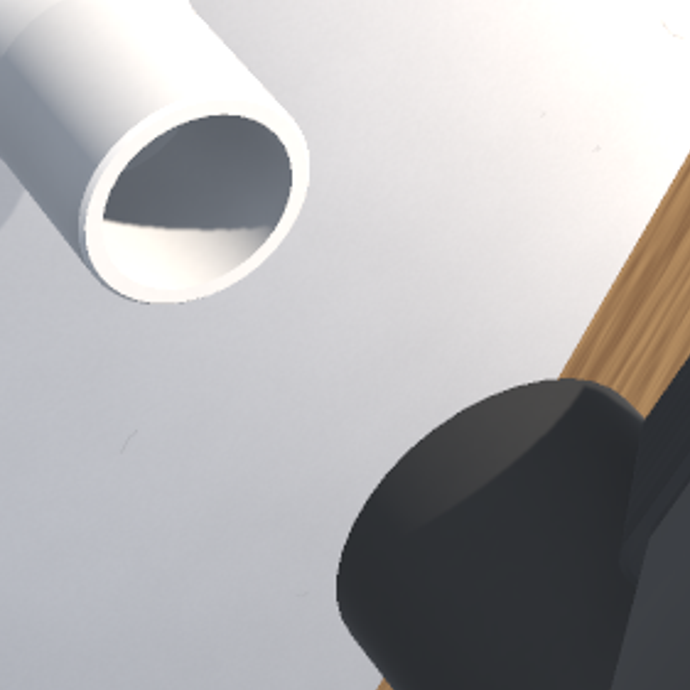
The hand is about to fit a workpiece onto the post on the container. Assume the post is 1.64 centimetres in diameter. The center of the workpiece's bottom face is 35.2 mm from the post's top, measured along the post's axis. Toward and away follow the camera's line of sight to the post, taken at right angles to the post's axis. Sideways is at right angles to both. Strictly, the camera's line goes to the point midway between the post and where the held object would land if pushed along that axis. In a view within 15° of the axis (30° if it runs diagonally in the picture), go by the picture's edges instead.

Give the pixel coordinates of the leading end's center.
(493, 520)
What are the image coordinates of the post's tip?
(199, 203)
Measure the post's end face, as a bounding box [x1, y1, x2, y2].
[80, 94, 311, 306]
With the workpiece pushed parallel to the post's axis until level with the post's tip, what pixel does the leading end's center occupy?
(208, 187)
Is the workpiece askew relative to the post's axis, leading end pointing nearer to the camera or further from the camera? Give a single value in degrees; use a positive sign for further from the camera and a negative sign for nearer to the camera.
-1
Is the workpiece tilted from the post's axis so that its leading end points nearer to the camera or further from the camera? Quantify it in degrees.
nearer, 1 deg
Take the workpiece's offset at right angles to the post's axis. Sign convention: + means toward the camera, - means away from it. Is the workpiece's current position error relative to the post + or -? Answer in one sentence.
The error is +.
